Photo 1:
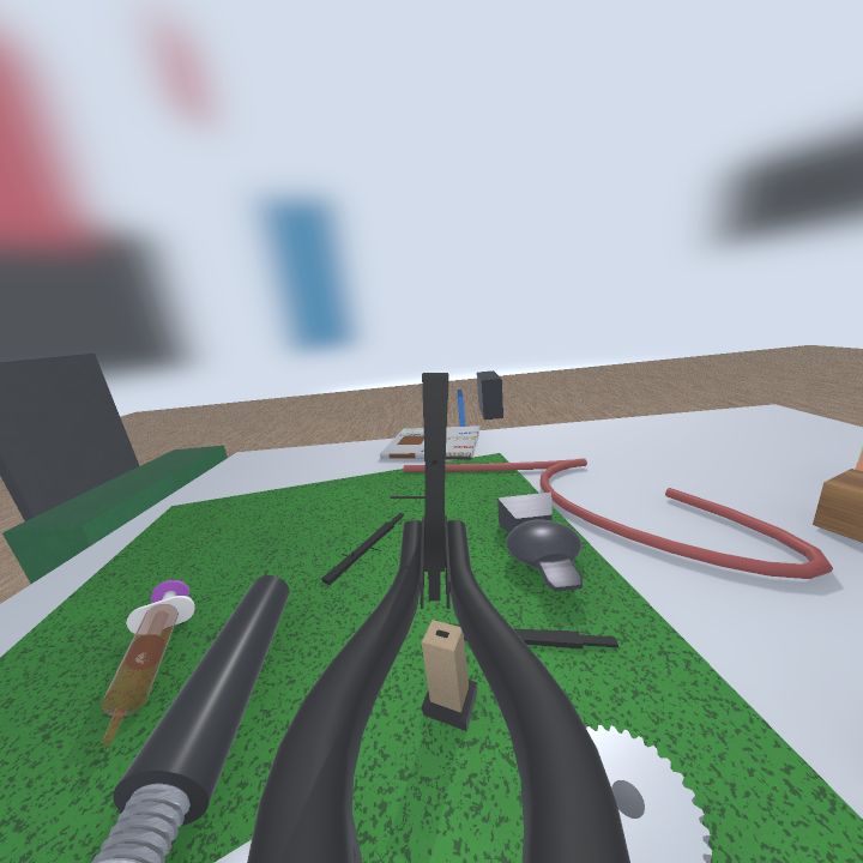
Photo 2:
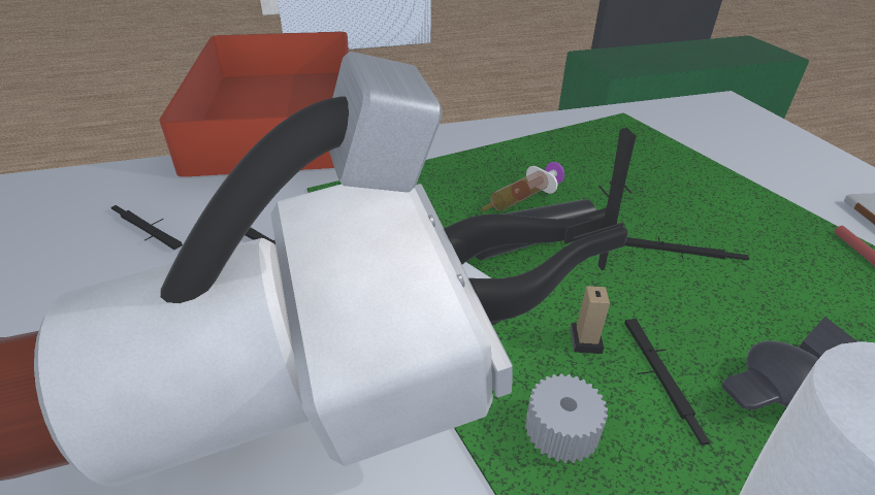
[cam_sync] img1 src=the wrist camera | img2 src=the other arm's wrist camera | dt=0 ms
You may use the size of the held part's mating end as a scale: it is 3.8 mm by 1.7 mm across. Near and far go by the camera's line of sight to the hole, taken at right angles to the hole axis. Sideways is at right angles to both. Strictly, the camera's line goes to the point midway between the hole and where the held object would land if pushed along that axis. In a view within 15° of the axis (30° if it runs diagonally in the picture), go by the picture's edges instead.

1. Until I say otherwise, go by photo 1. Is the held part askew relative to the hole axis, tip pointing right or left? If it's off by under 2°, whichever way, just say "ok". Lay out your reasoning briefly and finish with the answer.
Tip at [434, 599]
50 mm back along its center line: [435, 462]
If it were straight, that would be at [415, 451]
The difference has a component of 17.8 px right
At about 3.83 px/mm, that's 17.8 / 3.83 = 4.6 mm
Its top leans asin(4.6 / 50) = 5° that way, so its tip points left
Final answer: left
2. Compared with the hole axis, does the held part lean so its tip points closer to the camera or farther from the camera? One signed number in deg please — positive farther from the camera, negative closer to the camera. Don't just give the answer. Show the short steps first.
If it were straight, the held part would be seen about 46° from end-on
It's seen about 38° from end-on
Its top leans 46 - 38 = 8° closer to the camera, so its tip points farther from the camera
Final answer: 8
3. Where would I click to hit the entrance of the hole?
[442, 633]
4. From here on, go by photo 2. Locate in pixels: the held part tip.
[601, 267]
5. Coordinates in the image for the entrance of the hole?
[598, 293]
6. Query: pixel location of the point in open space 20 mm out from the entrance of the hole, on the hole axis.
[606, 261]
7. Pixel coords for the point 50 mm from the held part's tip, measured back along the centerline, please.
[618, 182]
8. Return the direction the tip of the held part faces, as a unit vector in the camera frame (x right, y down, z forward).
[0.09, 0.69, 0.72]
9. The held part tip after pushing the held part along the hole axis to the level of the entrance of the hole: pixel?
[594, 293]
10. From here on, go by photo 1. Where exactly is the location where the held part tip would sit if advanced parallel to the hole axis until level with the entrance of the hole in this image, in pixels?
[439, 637]
